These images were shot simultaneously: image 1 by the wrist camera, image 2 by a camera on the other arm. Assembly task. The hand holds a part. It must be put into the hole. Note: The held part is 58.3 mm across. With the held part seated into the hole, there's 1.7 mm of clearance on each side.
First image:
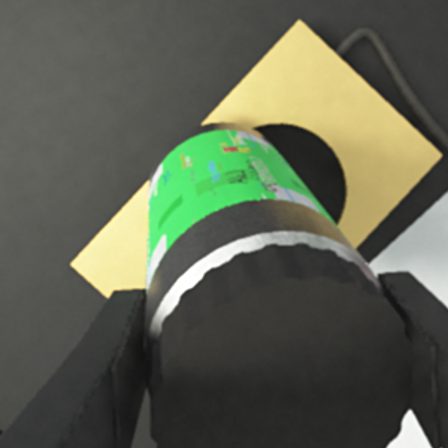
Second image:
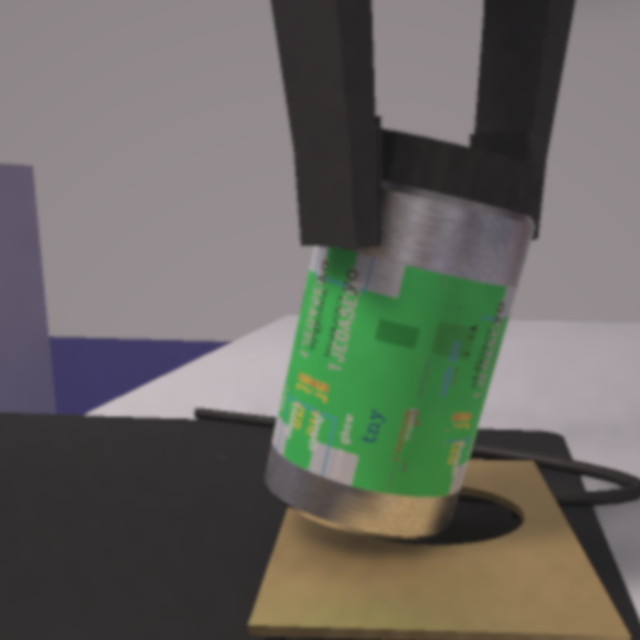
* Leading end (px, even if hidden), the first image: (217, 186)
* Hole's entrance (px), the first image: (278, 191)
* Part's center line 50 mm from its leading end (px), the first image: (240, 251)
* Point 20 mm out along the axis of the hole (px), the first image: (284, 206)
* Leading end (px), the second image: (356, 502)
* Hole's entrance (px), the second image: (427, 511)
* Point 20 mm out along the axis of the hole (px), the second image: (429, 451)
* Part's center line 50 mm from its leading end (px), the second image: (396, 343)
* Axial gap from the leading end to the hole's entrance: 7 mm
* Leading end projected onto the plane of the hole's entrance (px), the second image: (356, 525)
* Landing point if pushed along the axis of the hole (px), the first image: (218, 182)
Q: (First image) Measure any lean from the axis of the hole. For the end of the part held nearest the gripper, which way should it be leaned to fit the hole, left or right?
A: left
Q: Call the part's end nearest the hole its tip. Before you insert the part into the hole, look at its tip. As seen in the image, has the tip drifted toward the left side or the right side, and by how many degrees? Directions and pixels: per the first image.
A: The left side, 8 degrees
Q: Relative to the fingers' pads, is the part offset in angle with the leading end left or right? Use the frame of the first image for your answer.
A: Left
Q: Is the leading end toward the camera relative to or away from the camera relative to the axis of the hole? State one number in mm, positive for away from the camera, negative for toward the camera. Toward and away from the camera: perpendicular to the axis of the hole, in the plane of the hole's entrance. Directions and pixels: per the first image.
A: -9
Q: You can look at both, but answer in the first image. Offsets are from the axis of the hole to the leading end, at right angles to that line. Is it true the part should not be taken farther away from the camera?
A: No
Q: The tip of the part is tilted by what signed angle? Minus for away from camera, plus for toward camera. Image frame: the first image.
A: +10°
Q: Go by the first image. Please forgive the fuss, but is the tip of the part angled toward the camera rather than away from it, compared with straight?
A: Yes
